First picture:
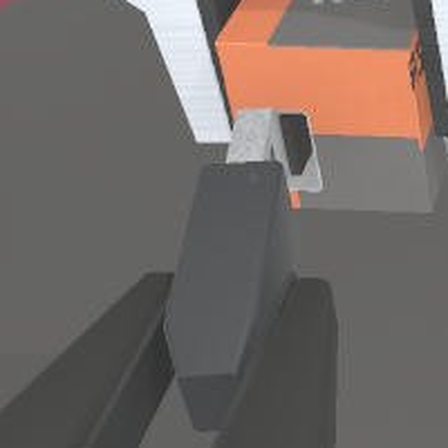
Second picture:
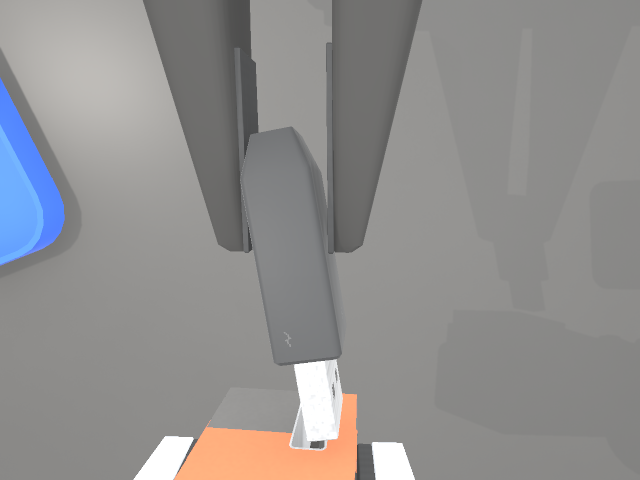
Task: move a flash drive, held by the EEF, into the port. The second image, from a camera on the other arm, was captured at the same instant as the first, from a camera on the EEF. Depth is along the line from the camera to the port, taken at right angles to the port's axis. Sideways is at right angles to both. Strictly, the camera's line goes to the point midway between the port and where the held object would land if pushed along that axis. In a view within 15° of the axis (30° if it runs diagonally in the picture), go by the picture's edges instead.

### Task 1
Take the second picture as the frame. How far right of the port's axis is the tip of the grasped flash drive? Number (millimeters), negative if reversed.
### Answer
2
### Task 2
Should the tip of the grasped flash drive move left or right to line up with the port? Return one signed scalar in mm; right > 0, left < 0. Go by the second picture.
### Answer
-2
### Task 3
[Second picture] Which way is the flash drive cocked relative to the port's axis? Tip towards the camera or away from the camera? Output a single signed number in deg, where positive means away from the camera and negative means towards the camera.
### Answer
-4
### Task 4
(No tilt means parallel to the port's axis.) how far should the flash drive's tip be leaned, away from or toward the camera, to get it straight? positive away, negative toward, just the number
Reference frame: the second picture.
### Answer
+4°
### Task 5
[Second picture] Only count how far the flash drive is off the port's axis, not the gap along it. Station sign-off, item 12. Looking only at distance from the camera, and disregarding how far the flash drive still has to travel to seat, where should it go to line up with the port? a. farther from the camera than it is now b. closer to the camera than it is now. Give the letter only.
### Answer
a
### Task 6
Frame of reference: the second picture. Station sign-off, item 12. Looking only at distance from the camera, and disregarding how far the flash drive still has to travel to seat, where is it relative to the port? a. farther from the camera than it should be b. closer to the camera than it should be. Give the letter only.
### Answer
b
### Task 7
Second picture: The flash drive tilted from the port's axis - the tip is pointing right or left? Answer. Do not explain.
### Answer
Right
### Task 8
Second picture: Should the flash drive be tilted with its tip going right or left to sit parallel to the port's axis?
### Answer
Left
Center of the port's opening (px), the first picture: (294, 151)
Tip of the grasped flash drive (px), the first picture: (263, 143)
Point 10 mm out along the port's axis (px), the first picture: (272, 196)
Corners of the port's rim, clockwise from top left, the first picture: (267, 111), (305, 113), (321, 189), (284, 188)
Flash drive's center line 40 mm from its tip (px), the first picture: (220, 373)
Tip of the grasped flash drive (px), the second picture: (326, 418)
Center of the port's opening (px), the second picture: (312, 423)
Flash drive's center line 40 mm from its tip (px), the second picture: (282, 164)
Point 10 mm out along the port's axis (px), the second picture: (312, 366)
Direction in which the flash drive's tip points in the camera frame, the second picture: [0.17, 0.98, 0.08]
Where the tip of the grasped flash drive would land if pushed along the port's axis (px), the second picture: (326, 436)
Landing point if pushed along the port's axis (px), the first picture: (270, 130)
